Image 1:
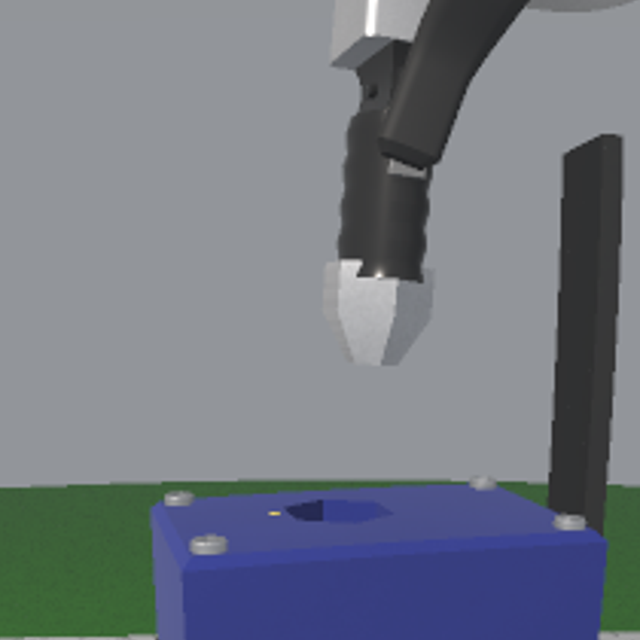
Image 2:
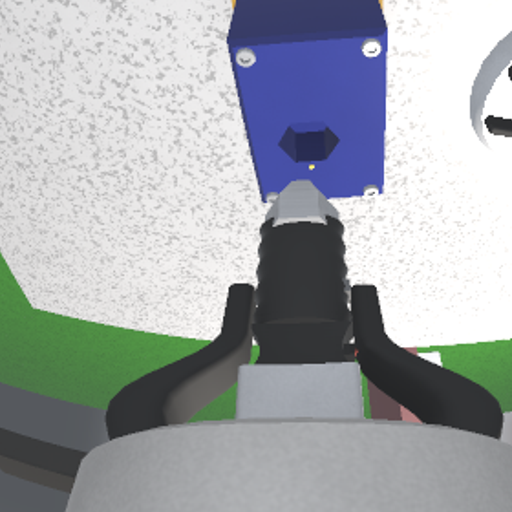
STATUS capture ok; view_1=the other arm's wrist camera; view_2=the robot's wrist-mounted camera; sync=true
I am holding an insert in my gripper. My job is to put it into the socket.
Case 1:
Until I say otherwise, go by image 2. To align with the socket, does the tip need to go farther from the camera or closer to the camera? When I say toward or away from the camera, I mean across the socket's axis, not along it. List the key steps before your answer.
Image 2: tip at (302, 190), socket at (308, 142)
Image 1: tip at (372, 364), socket at (338, 510)
Let g be the gap along the axis, d the offset away from image 2's camera, and s the offset to the right in image 2
s ≈ -2.8 mm
In image 2 it looks 14.7 mm out along the axis: 0.69 g + 0.72 d + 0.01 s = 14.7
In image 1 it looks 29.0 mm out along the axis: 0.98 g - 0.05 d - 0.21 s = 29.0
Solving: g = 28.6 mm, d = -7.0 mm
=> farther

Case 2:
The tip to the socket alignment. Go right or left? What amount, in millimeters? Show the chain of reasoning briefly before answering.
Tip at (302, 190), socket at (308, 142)
Gap along the axis ≈ 28.7 mm
Pushed straight in, it lands at (300, 128)
Its miss has a component of 7.7 px left
Scale that way ≈ 2.79 px/mm
Offset = 7.7 / 2.79 = 2.8 mm
=> 2.8 mm right

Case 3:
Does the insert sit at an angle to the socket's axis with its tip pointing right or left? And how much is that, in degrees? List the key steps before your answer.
Tip at (302, 190)
50 mm back along its center line: (302, 335)
If it were straight, that would be at (307, 340)
The difference has a component of 4.6 px left
At about 4.17 px/mm, that's 4.6 / 4.17 = 1.1 mm
Its tail end leans asin(1.1 / 50) = 1° that way, so its tip points right
=> 1 degree right

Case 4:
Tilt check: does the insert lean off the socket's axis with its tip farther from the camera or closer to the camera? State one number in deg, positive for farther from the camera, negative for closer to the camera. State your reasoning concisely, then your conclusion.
If it were straight, the insert would be seen about 49° from end-on
It's seen about 46° from end-on
Its tail end leans 49 - 46 = 3° closer to the camera, so its tip points farther from the camera
=> 3
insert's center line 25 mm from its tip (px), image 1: (381, 239)
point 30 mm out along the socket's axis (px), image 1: (339, 358)
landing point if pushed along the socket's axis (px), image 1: (369, 506)
